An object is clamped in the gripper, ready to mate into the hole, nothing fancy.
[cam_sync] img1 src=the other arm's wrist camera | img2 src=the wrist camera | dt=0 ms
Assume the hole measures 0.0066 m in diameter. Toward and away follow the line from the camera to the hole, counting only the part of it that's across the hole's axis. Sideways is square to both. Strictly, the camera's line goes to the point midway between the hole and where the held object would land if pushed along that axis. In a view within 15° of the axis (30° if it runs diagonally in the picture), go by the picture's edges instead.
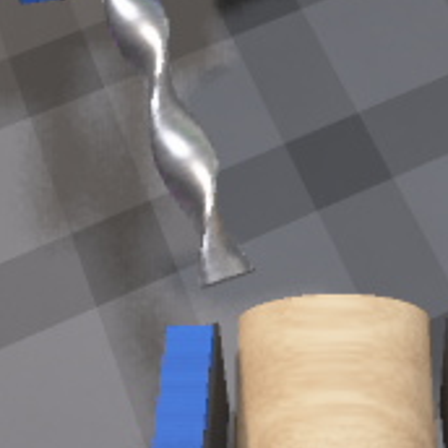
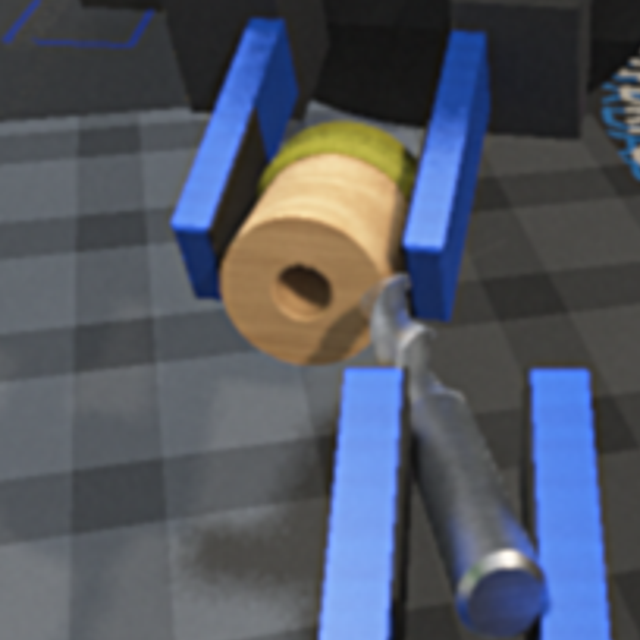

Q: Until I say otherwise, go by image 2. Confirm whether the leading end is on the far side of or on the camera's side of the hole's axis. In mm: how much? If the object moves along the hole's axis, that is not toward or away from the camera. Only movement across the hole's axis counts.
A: Camera's side, 7.1 mm
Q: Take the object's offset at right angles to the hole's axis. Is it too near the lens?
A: Yes
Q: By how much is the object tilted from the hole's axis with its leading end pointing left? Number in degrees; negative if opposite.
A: 14
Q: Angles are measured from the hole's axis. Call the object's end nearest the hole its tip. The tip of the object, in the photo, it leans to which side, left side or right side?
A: left
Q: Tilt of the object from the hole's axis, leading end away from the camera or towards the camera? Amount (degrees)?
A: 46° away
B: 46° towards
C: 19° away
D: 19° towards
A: C
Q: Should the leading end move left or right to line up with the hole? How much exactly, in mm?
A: Left, 8.3 mm
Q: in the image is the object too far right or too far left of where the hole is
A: too far right
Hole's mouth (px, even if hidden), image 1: (332, 323)
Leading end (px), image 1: (227, 279)
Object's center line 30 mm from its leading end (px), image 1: (135, 15)
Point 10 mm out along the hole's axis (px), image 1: (330, 229)
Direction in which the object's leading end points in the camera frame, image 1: [0.36, 0.89, -0.27]
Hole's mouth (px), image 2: (302, 292)
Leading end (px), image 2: (384, 292)
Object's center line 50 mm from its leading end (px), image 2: (473, 520)
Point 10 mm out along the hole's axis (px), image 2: (277, 341)
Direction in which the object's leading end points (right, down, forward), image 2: [-0.20, -0.14, 0.97]
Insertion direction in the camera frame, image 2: [0.14, -0.33, 0.93]
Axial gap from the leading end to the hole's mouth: 3.8 mm
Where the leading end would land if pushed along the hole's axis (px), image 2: (391, 275)
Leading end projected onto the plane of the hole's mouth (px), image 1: (227, 316)
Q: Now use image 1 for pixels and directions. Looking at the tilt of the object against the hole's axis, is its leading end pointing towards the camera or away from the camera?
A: Away
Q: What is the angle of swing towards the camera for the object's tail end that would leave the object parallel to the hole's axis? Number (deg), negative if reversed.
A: -11
